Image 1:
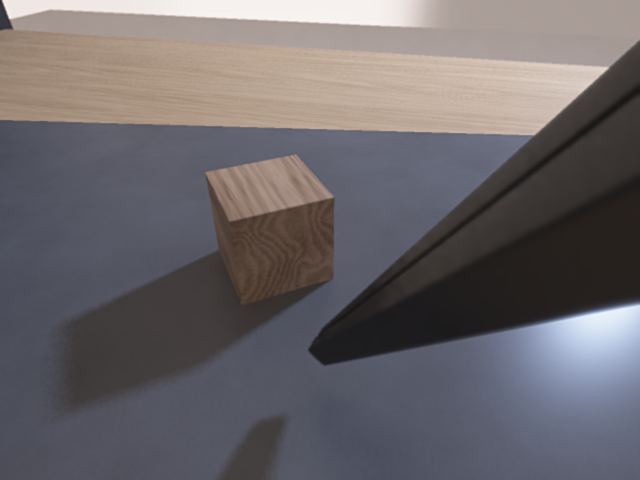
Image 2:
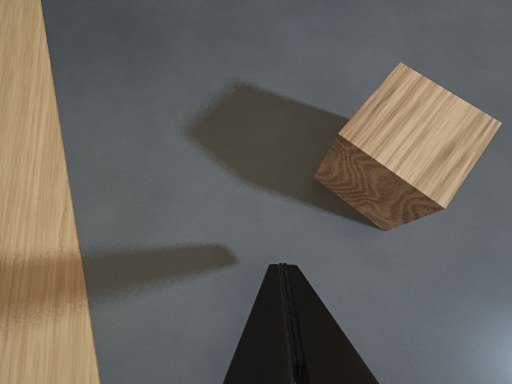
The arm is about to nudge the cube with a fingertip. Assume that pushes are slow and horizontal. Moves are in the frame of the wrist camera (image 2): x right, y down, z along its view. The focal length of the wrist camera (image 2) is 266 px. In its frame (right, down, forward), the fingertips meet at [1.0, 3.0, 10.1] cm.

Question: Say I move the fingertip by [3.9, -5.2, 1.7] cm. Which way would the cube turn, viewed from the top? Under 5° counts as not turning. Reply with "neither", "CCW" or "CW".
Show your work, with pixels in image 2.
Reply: The push goes from [282, 270] to [366, 141].
In image 2, it goes mostly up.
The center of mass is at [392, 154]. Projected to the push's height, it's at [386, 159].
The push's line passes left of the center of mass.
Pushing up, left of the center of mass, turns it clockwise.
Answer: CW

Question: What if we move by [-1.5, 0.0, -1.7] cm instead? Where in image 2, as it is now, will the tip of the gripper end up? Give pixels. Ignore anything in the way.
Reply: [240, 287]

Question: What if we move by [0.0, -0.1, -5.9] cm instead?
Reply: [319, 377]

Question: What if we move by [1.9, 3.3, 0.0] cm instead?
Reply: [332, 358]

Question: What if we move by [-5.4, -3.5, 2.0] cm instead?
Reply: [159, 180]
